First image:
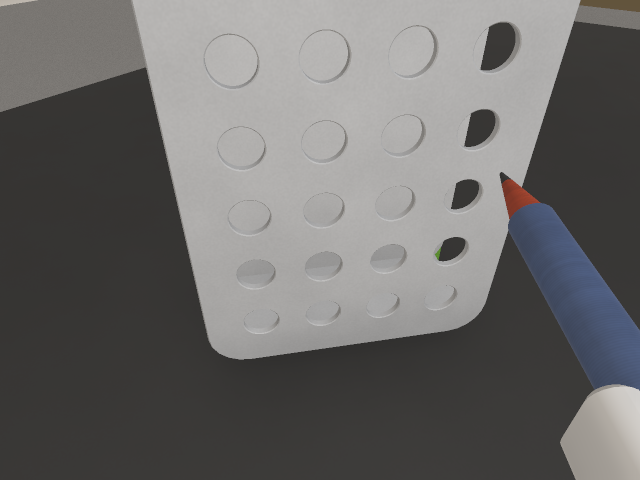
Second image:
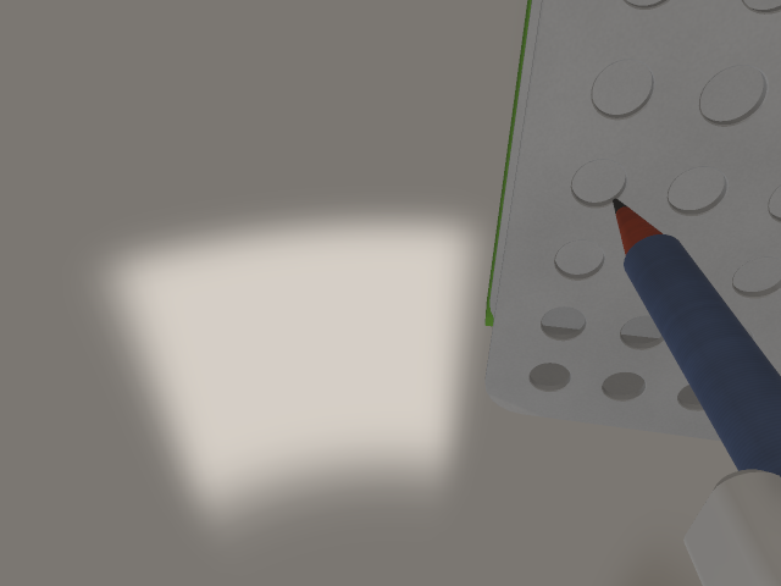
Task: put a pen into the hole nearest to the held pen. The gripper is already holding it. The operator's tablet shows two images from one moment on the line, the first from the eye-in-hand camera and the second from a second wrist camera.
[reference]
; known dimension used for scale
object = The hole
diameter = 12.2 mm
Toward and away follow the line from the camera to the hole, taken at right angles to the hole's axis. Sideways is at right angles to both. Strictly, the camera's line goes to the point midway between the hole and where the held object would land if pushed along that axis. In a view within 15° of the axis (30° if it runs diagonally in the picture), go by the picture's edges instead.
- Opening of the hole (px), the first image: (478, 130)
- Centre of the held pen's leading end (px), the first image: (501, 173)
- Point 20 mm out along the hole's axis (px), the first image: (514, 164)
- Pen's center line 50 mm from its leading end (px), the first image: (592, 319)
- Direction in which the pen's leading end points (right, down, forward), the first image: [0.00, -0.62, 0.79]
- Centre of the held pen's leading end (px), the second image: (615, 200)
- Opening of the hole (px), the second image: (599, 184)
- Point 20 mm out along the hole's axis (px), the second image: (610, 228)
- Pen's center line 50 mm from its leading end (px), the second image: (730, 376)
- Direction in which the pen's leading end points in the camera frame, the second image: [0.00, -0.62, 0.79]
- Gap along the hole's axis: 16 mm
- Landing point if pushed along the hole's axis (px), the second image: (605, 166)
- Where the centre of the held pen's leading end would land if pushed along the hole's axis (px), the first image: (473, 145)
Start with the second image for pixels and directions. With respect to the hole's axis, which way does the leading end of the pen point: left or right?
Left
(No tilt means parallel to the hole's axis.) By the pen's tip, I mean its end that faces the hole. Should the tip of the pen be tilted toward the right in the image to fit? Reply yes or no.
yes
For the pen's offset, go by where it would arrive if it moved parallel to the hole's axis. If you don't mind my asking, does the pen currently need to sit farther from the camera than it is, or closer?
farther
